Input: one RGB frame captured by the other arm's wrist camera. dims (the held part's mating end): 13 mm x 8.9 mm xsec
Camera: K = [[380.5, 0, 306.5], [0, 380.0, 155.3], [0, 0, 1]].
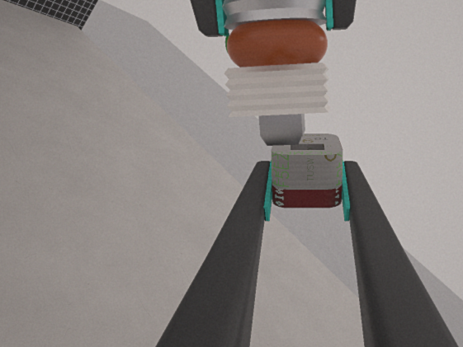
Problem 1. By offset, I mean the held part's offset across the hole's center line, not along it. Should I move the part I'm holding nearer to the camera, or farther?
I should move it farther.
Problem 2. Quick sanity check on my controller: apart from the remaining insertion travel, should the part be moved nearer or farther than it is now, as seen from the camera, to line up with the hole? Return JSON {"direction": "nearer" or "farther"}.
{"direction": "farther"}
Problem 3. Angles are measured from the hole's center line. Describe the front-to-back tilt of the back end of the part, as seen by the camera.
Leaning away from the camera
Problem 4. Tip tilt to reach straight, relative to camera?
4.0° away from the camera.
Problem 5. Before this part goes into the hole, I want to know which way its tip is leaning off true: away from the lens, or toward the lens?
Toward the lens
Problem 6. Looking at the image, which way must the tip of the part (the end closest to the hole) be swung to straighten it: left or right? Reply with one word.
left
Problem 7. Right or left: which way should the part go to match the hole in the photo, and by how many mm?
Right, 8.1 mm
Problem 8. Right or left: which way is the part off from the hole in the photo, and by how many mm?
Left, 8.1 mm
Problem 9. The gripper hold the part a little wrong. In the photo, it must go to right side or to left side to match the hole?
Right side
